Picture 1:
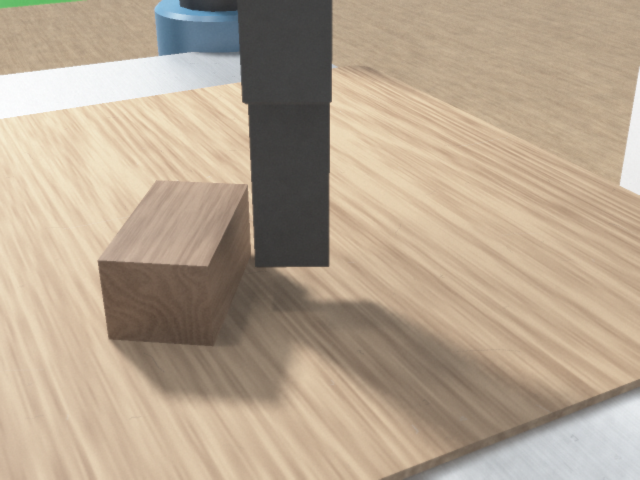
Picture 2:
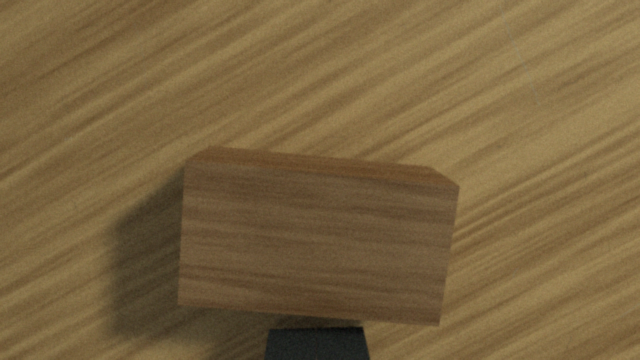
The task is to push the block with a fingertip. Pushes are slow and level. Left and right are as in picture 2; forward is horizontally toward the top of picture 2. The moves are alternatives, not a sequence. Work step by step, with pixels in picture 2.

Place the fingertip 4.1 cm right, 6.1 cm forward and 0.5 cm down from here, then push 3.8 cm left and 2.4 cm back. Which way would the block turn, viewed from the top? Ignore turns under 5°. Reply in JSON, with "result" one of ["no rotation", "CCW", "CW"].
Center of mass: (315, 229)
Path: (489, 120) to (331, 218)
The line of the push goes through the center of mass.
The fingertip meets that side 52° from head-on, so it slides along it, and the force ends up left of the center of mass.
That turns it clockwise.
Answer: {"result": "CW"}

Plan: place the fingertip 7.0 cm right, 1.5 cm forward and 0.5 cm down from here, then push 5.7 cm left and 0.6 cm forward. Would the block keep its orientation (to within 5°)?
Center of mass: (315, 229)
Path: (592, 302) to (369, 283)
Looking along the push, its line passes 1.4 cm left of the center of mass.
Pushing on the left turns it clockwise.
Answer: No

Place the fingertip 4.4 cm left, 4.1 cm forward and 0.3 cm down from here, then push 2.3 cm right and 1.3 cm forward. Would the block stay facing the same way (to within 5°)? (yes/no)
Center of mass: (315, 229)
Path: (133, 207) to (230, 151)
Looking along the push, its line passes 2.6 cm left of the center of mass.
Pushing on the left turns it clockwise.
Answer: no

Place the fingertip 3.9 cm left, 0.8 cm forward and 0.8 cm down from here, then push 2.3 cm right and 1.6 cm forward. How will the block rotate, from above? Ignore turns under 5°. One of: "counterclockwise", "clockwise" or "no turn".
Center of mass: (315, 229)
Path: (165, 325) to (254, 264)
The line of the push goes through the center of mass.
The fingertip meets that side 50° from head-on, so it slides along it, and the force ends up left of the center of mass.
That turns it clockwise.
Answer: clockwise
